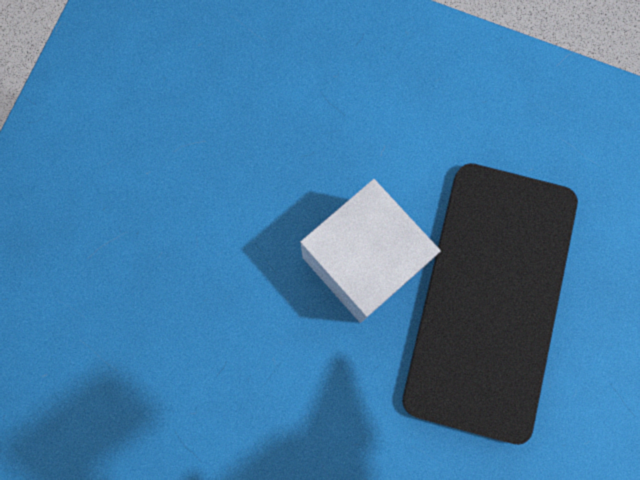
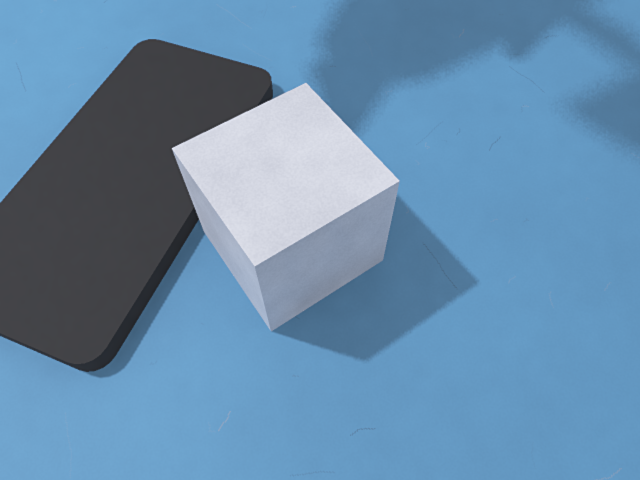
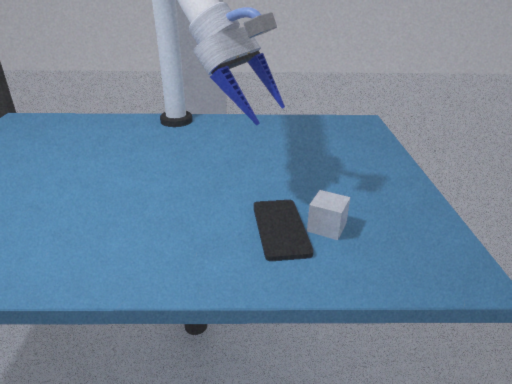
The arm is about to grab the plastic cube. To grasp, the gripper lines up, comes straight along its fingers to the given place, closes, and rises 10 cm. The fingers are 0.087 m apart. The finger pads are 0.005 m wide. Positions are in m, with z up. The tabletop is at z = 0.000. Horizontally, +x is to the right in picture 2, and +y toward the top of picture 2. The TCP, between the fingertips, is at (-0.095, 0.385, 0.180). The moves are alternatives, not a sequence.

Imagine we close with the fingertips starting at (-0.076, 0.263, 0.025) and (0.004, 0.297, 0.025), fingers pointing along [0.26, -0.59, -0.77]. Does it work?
Yes

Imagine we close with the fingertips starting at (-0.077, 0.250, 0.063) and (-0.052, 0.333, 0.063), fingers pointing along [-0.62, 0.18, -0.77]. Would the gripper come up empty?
Yes.

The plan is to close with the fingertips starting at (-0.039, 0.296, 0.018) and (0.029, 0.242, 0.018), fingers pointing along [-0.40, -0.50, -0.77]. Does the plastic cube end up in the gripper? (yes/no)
no

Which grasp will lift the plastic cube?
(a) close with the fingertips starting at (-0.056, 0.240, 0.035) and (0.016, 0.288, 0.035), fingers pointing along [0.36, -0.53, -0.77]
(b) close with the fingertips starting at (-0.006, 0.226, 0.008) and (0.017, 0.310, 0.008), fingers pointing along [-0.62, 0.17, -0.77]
(a)

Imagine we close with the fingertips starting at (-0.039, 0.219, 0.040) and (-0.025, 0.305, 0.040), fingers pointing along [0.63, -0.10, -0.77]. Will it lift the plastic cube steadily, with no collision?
No.

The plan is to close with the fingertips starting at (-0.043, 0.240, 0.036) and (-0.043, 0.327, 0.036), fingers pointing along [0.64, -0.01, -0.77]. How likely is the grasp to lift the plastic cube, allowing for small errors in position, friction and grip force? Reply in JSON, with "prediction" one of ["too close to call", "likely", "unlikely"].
{"prediction": "too close to call"}
